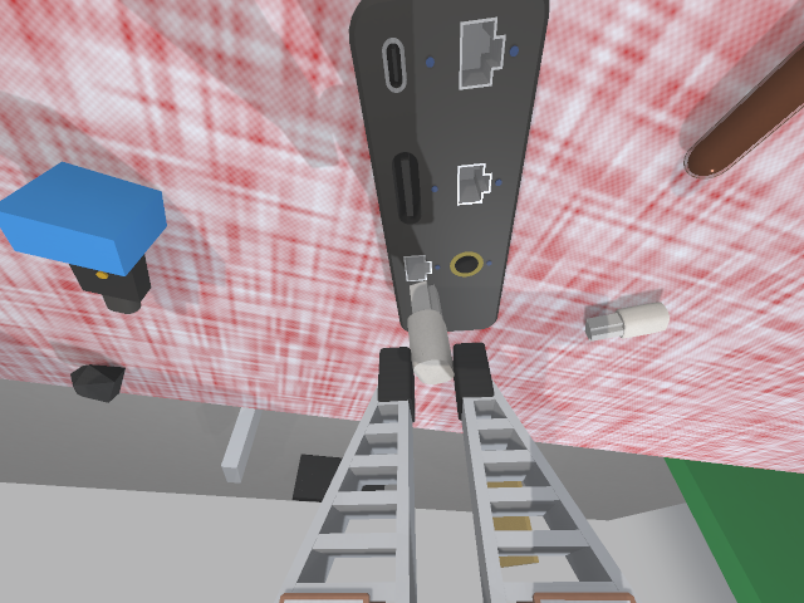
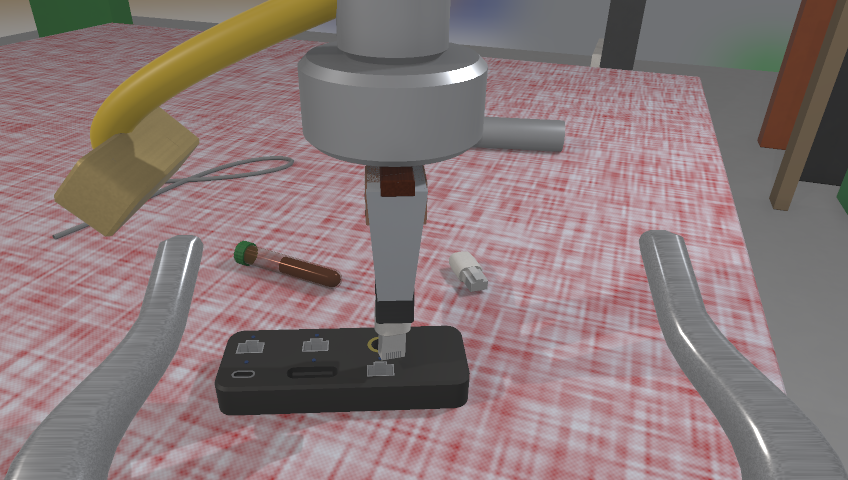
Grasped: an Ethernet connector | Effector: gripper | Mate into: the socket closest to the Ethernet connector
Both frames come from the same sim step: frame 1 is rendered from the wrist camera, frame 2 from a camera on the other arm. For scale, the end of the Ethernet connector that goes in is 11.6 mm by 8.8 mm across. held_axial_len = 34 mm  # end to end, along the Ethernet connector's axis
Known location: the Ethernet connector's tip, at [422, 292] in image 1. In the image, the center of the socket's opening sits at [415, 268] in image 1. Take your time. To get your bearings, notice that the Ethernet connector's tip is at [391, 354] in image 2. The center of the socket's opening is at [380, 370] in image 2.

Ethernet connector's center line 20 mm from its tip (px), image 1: [428, 335]
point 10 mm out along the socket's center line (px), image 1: [416, 287]
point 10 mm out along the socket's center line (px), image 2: [380, 354]
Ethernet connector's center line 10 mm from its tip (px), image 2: [392, 337]
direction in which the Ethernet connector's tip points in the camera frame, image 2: [-0.05, 0.90, 0.44]
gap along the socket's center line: 7.7 mm
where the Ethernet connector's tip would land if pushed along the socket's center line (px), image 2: [391, 367]
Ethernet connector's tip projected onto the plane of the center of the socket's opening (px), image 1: [421, 278]

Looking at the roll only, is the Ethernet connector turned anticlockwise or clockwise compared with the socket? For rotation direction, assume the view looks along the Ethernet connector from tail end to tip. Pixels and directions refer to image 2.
anticlockwise

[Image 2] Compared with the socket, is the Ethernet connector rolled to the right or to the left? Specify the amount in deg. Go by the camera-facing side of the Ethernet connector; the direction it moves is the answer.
right, 15 degrees

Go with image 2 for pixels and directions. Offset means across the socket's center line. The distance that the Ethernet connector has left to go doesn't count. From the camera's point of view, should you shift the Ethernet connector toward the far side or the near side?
The near side

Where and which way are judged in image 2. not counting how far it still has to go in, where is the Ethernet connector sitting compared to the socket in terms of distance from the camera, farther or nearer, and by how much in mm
farther, 2.1 mm

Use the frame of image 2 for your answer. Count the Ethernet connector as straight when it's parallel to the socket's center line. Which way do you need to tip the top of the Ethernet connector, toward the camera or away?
toward

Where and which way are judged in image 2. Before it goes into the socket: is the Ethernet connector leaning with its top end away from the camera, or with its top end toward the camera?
away

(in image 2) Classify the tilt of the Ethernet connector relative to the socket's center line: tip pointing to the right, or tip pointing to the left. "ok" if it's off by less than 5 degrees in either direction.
ok

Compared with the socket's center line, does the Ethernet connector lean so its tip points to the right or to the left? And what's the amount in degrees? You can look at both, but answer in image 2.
left, 2 degrees
